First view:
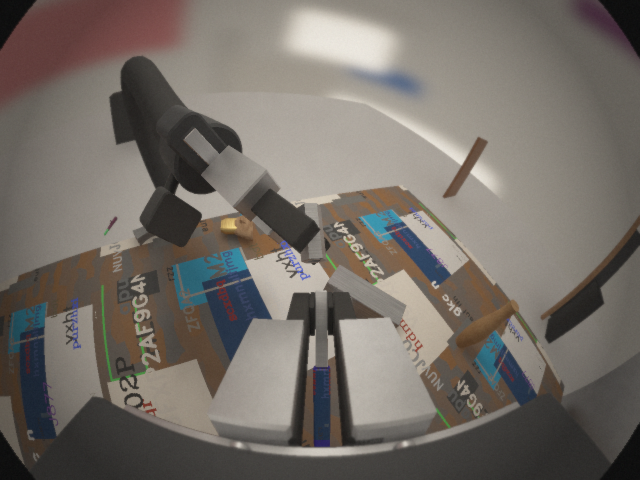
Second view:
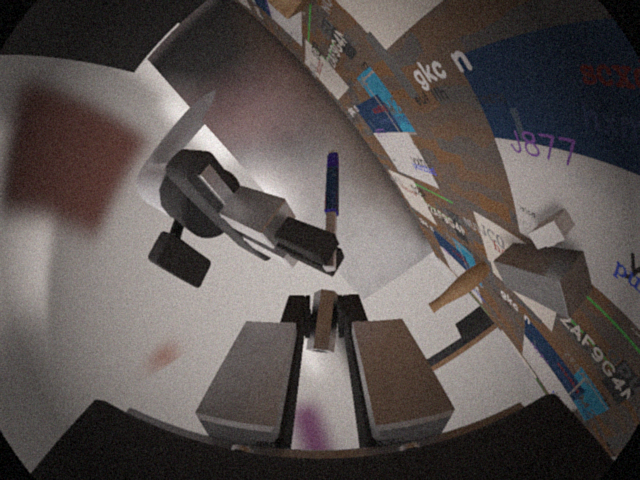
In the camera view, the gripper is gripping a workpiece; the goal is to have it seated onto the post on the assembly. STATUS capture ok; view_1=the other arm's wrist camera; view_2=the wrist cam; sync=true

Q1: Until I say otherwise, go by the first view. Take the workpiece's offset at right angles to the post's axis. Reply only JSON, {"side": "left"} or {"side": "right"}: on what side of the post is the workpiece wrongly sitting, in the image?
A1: {"side": "left"}
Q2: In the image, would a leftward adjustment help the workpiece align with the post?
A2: No
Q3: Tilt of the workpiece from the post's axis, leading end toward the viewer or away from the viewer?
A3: Away
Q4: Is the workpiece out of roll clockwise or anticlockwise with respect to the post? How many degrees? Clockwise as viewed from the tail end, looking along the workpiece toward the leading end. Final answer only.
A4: Anticlockwise, 12°
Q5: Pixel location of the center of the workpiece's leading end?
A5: [314, 261]
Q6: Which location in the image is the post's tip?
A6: [321, 290]
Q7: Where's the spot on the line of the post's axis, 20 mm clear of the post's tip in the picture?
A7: [320, 254]
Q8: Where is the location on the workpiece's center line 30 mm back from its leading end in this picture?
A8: [309, 210]
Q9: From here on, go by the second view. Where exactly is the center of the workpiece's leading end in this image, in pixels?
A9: [327, 293]
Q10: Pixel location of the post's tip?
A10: [329, 269]
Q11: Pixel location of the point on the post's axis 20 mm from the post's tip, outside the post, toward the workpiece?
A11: [328, 302]
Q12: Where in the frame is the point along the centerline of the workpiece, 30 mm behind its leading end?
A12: [320, 347]
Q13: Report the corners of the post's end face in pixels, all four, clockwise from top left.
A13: [324, 268], [332, 267], [334, 271], [326, 271]
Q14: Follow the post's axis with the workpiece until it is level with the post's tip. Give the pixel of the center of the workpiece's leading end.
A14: [328, 267]
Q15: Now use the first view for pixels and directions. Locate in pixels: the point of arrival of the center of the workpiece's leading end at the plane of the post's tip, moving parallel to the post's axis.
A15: [314, 290]
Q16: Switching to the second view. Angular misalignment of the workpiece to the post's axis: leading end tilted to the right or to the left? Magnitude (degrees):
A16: Right, 3°
